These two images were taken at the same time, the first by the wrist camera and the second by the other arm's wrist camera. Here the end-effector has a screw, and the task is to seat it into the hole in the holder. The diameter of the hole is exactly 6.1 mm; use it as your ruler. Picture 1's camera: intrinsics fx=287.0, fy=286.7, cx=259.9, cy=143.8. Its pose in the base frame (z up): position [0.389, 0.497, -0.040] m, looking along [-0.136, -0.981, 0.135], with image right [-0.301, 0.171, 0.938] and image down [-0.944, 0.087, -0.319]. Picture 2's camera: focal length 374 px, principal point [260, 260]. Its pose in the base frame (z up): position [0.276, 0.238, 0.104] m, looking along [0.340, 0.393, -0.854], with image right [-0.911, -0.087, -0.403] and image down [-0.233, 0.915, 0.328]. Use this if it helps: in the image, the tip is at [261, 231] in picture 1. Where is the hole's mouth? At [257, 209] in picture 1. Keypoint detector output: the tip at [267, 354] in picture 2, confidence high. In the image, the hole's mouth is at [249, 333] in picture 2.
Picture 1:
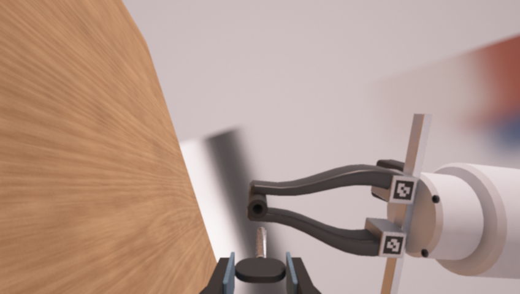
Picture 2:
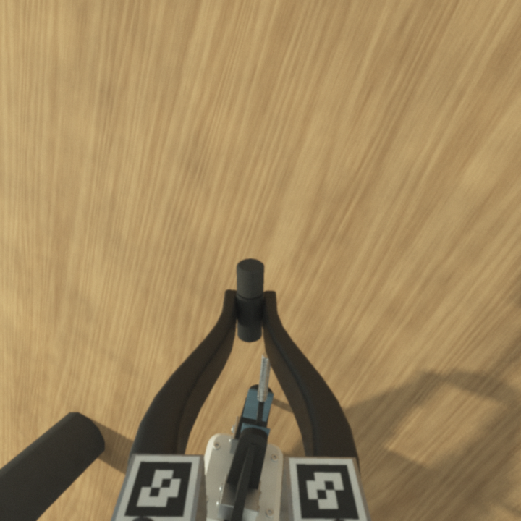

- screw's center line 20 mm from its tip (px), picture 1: [261, 247]
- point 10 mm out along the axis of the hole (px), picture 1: [258, 215]
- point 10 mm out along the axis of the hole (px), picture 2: [249, 349]
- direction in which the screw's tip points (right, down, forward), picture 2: [0.07, -0.83, -0.56]
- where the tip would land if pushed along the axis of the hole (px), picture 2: [267, 338]
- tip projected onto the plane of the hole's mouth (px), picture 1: [261, 223]
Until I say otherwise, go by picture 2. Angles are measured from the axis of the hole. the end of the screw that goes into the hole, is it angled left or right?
right
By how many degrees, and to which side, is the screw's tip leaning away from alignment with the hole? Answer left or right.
3 degrees, right
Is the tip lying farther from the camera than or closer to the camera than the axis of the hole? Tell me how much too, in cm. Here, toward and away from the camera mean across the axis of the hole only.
0.28 cm closer
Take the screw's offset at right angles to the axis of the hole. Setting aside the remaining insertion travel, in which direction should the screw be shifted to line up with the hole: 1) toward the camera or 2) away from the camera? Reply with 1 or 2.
2
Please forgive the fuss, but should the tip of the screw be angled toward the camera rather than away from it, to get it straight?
No
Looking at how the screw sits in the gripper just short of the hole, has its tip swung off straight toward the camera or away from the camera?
Its tip has swung 2° toward the camera.
